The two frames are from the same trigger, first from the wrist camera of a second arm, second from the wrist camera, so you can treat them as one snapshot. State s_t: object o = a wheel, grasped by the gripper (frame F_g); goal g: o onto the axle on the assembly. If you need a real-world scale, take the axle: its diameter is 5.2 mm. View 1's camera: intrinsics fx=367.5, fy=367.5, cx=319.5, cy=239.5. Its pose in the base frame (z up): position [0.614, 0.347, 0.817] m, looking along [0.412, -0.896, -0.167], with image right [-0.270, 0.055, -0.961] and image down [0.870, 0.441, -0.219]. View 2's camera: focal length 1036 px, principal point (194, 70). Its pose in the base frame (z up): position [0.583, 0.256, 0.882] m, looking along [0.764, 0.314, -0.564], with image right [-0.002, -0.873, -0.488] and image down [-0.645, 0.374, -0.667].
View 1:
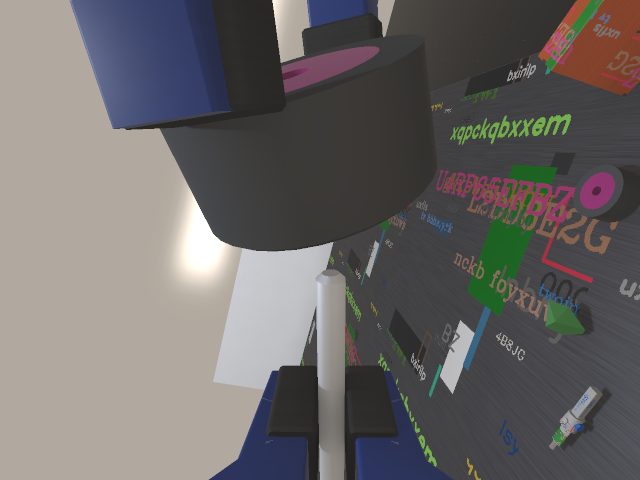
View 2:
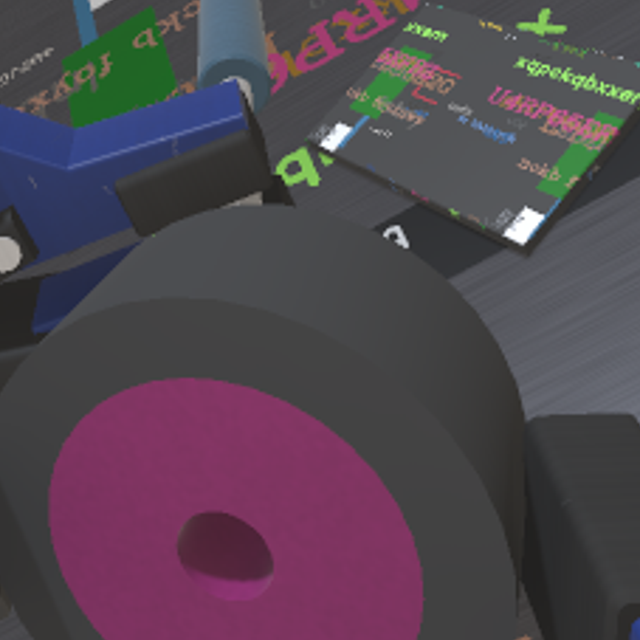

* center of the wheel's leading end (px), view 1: (319, 185)
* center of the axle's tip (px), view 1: (330, 272)
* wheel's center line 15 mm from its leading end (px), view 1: (292, 95)
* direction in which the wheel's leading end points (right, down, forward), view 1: [0.26, 0.81, 0.52]
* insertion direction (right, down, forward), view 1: [0.02, 0.95, 0.32]
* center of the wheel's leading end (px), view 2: (289, 416)
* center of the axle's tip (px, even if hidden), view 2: (248, 341)
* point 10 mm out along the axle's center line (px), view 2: (251, 410)
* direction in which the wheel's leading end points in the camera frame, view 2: [0.34, -0.24, 0.91]
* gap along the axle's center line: 14.5 mm
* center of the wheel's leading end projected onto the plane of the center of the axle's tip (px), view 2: (279, 314)
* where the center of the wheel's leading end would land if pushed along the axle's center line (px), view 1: (320, 264)
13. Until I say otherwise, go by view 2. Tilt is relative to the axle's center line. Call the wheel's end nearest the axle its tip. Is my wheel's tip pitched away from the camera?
Yes.
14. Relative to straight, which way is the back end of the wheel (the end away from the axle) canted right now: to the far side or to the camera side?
Camera side
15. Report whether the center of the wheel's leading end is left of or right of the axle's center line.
right
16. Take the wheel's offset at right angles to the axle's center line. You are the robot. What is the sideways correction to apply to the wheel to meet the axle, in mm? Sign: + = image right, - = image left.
-3.2 mm
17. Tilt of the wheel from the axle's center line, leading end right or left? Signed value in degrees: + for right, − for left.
18
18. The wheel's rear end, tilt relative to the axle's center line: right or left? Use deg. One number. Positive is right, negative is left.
-18
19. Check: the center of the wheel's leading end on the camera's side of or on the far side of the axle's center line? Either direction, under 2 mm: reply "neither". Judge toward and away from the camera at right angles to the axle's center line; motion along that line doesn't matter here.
camera's side
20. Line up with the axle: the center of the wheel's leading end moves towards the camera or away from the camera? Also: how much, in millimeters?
away, 3.0 mm
